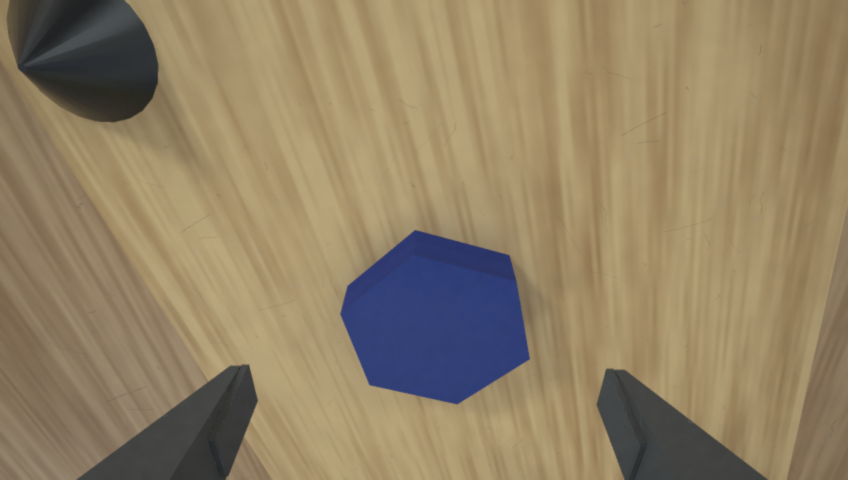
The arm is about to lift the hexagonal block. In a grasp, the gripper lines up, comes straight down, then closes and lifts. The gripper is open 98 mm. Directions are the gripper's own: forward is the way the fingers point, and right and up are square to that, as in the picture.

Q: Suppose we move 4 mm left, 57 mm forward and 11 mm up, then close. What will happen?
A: A finger catches its edge, and pushes it aside.

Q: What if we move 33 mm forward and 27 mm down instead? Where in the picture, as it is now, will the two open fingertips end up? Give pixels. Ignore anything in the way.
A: (295, 367) and (559, 370)

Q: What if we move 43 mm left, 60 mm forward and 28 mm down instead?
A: (210, 320) and (442, 322)
